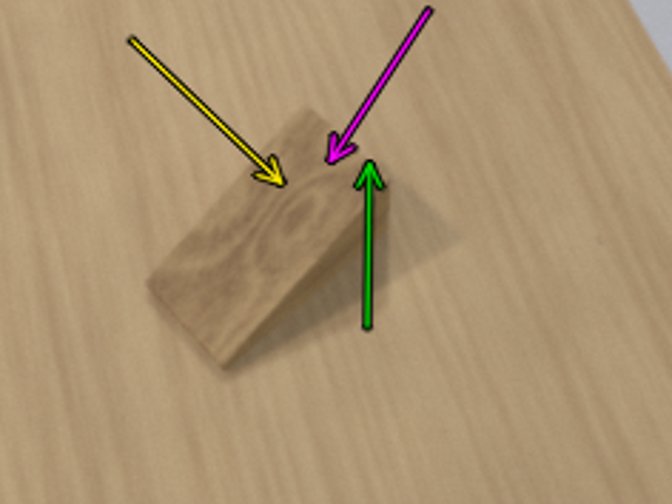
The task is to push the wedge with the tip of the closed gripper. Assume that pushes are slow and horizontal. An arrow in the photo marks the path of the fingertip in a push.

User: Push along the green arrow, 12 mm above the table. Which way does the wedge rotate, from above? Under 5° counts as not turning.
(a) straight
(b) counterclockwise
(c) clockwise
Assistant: b
